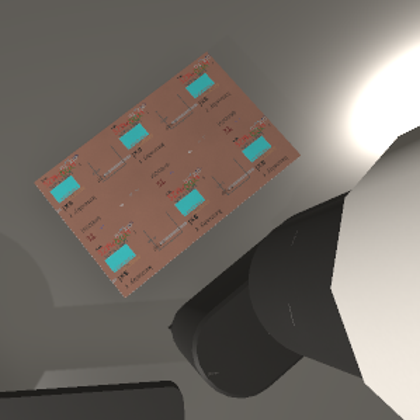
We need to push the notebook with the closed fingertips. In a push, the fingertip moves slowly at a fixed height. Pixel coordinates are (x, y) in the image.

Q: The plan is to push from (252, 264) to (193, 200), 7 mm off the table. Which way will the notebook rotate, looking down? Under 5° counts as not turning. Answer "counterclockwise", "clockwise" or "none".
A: none
